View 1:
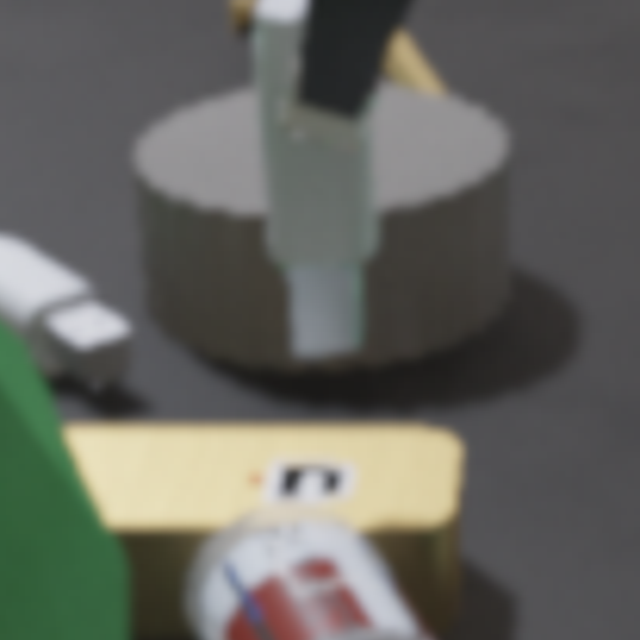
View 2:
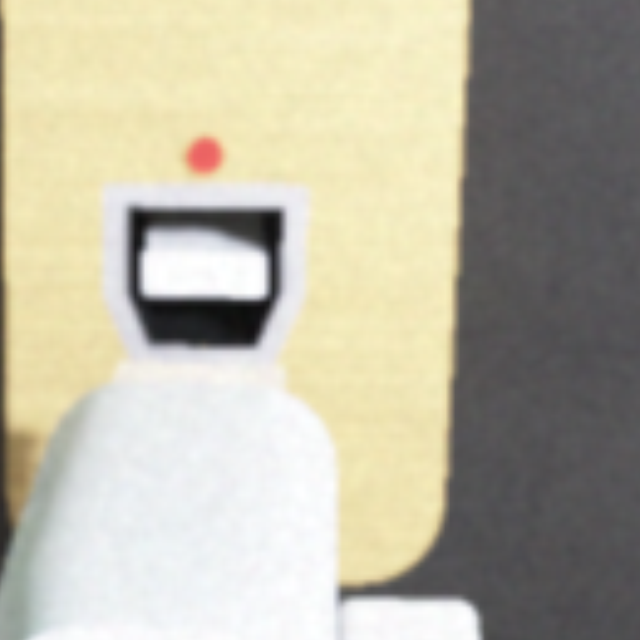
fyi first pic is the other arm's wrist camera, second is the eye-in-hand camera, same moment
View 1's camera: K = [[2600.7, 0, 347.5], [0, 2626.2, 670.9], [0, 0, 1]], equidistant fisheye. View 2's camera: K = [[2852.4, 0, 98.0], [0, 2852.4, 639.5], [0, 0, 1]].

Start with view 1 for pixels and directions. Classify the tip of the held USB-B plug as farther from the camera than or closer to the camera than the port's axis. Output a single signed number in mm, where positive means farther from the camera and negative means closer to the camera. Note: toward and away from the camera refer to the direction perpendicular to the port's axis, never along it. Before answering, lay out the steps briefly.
View 1: tip at (330,339), port at (310,481)
View 2: tip at (200,435), port at (204,277)
Let g be the gap along the axis, d the offset away from view 1's camera, and s the offset to the right in view 1
s ≈ 3.2 mm
In view 1 it looks 16.5 mm out along the axis: 0.88 g + 0.47 d = 16.5
In view 2 it looks 0.1 mm across the axis (right is positive): 0.99 d + 0.14 s = 0.1
Solving: g = 18.9 mm, d = -0.4 mm
Final answer: -0.4
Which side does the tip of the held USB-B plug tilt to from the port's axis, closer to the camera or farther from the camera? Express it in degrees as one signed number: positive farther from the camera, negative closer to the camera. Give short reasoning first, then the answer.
If it were straight, the held USB-B plug would be seen about 65° from end-on
It's seen about 63° from end-on
Its tail end leans 65 - 63 = 2° closer to the camera, so its tip points farther from the camera
Final answer: 2
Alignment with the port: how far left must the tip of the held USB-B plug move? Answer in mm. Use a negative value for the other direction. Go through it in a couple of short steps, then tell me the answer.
Tip at (330,339), port at (310,481)
Gap along the axis ≈ 18.9 mm
Pushed straight in, it lands at (336,481)
Its miss has a component of 26.0 px right
Scale that way ≈ 8.23 px/mm
Offset = 26.0 / 8.23 = 3.2 mm
Final answer: 3.2
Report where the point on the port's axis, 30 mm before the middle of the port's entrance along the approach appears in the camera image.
(299,252)
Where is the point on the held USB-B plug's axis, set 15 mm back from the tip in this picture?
(322,222)
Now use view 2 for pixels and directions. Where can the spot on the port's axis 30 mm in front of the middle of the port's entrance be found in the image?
(197,441)
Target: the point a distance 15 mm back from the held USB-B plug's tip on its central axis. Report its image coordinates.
(185,529)
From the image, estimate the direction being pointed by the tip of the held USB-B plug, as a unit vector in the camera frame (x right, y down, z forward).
[0.08, -0.34, 0.94]
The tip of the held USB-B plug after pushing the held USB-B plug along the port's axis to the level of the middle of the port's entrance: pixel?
(204,334)
